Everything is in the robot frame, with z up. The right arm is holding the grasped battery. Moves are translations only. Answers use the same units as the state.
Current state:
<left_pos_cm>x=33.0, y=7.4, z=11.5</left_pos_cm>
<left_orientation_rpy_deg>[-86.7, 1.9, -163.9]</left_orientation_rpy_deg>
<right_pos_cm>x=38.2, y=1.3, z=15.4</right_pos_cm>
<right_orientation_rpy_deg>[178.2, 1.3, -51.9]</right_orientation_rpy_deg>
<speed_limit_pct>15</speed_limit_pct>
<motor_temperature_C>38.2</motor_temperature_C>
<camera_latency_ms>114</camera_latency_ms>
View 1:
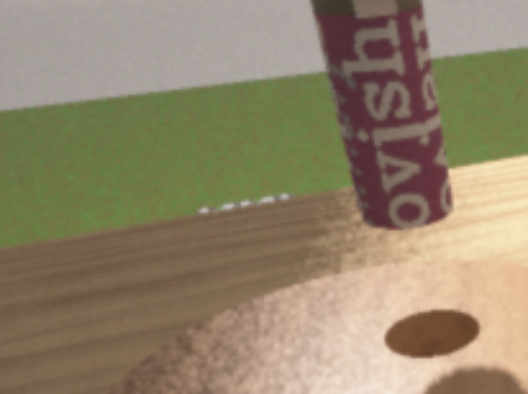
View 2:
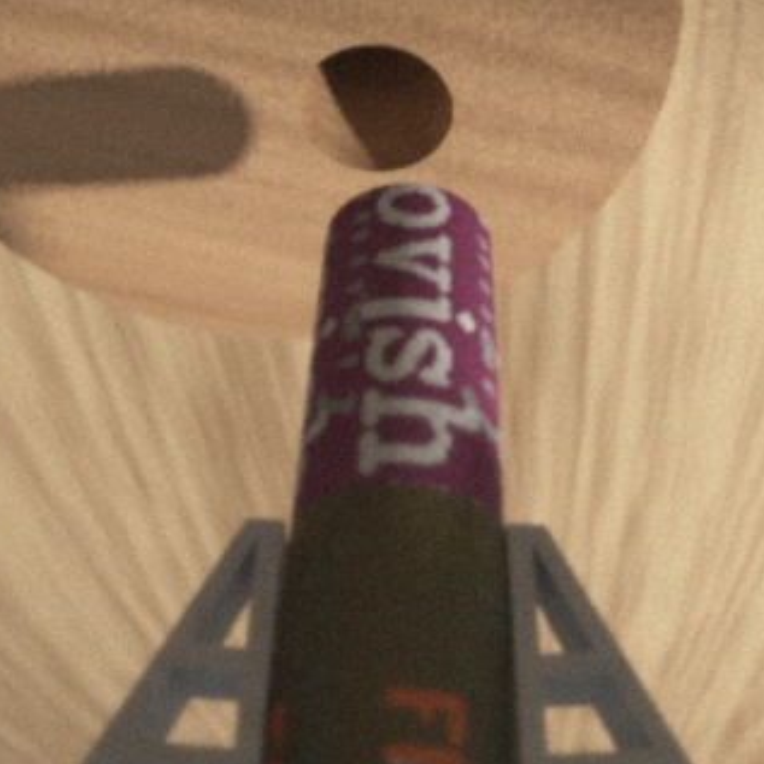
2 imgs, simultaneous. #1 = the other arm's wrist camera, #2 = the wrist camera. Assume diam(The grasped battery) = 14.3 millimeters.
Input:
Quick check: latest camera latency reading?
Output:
114 ms
